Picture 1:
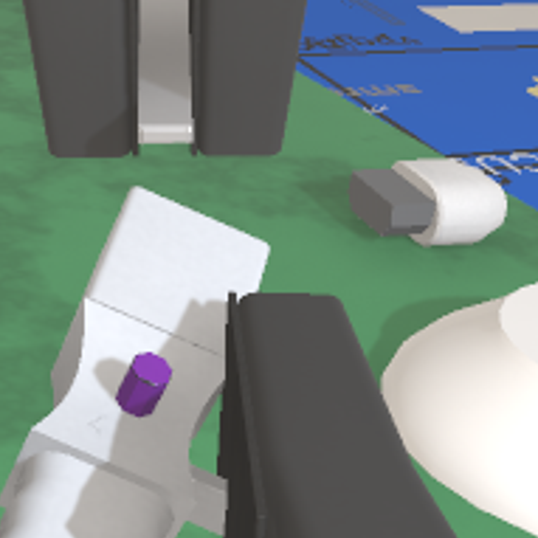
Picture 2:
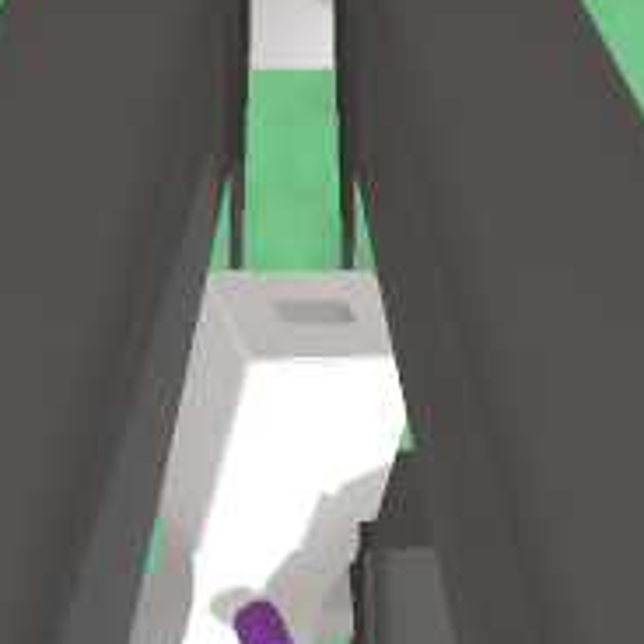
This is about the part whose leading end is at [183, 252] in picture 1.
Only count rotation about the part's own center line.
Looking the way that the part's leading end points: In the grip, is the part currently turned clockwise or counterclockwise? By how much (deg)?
Clockwise, 18°
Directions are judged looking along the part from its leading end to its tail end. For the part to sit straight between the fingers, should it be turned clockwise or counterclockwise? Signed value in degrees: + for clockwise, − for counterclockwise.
18
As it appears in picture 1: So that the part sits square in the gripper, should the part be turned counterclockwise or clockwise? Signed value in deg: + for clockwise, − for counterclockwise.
-18
